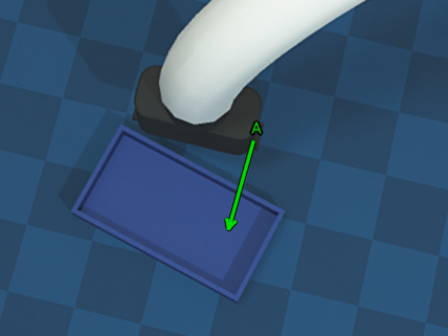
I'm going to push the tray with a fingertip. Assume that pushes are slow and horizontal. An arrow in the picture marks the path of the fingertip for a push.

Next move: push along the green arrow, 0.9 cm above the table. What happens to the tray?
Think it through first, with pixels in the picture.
The push goes from (253, 141) to (228, 228).
In the picture, it goes mostly down.
The center of mass is at (178, 213).
The push's line passes right of the center of mass.
Pushing down, right of the center of mass, turns it clockwise.
Answer: It slides, and turns clockwise by about 25° (seen from above).
